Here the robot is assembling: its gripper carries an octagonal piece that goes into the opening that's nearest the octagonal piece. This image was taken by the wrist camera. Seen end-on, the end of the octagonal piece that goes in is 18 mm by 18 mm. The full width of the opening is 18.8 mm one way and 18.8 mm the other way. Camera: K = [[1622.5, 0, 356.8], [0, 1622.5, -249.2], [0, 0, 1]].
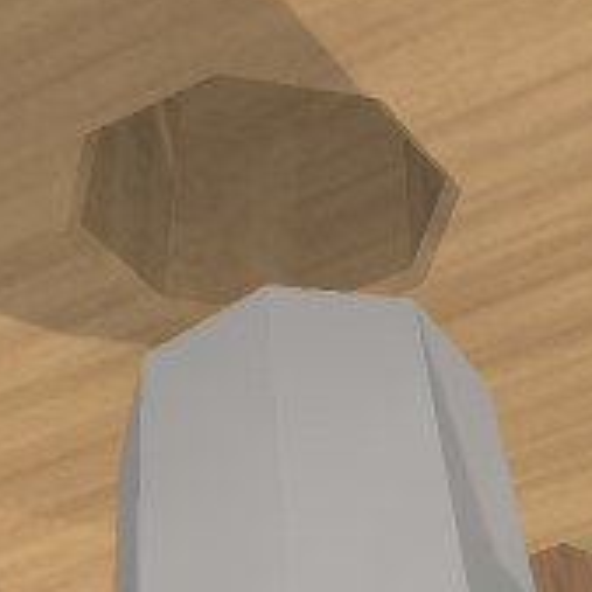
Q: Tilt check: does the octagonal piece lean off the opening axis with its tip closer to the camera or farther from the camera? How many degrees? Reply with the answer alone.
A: farther, 10.7°
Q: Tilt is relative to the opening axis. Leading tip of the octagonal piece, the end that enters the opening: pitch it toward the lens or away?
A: Toward the lens
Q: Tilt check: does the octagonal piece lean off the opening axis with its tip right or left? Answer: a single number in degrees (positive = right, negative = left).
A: -4.8
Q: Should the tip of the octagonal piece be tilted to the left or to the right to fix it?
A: The tip should be tilted to the right.
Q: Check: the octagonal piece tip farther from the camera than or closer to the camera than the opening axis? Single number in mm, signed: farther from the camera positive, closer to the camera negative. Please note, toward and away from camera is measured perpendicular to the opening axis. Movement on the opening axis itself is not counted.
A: +5.1
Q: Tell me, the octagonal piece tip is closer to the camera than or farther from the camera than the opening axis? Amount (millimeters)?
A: farther, 5.1 mm
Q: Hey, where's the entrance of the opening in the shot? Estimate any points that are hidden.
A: (260, 213)
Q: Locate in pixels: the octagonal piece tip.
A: (303, 425)
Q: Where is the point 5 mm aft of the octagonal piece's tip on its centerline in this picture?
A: (311, 506)
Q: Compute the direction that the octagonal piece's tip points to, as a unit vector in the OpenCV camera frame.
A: [-0.11, -0.42, 0.90]
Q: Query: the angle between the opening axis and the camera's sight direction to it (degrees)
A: 51.4°
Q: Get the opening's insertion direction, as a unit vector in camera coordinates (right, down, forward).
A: [-0.01, -0.58, 0.81]
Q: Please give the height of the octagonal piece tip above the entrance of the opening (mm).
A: 9.3 mm
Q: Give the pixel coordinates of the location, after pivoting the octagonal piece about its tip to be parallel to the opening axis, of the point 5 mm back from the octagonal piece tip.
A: (302, 518)
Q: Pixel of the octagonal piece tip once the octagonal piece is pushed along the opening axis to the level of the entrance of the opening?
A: (305, 272)
